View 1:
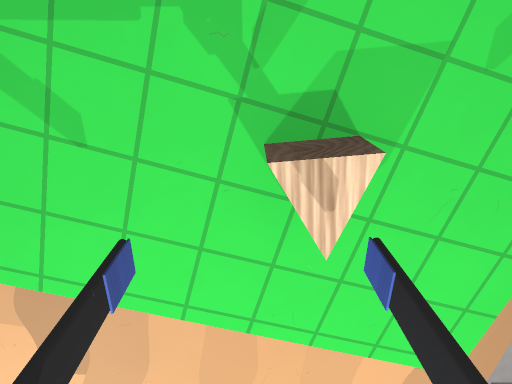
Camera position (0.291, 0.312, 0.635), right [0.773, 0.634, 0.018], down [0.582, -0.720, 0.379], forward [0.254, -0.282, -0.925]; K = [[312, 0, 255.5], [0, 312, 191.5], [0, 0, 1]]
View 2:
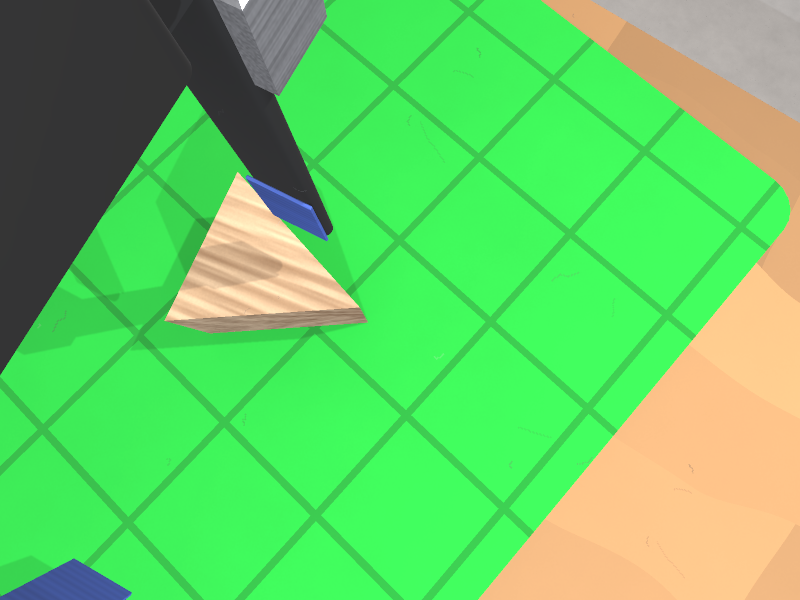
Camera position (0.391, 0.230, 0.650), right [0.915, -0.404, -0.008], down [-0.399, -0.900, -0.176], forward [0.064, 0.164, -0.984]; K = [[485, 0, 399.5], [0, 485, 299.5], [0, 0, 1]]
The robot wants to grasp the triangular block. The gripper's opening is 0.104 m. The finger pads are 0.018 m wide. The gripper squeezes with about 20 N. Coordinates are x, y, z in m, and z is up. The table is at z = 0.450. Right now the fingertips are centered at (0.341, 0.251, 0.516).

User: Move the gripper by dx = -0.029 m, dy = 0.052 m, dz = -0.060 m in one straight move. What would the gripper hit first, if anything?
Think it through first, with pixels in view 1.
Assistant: Path of the gripper's tip: (250, 254) to (267, 103)
Height above the table: 0.066 m to 0.006 m
After 0.039 m, a finger hits the triangular block at (367, 160).
Answer: The triangular block
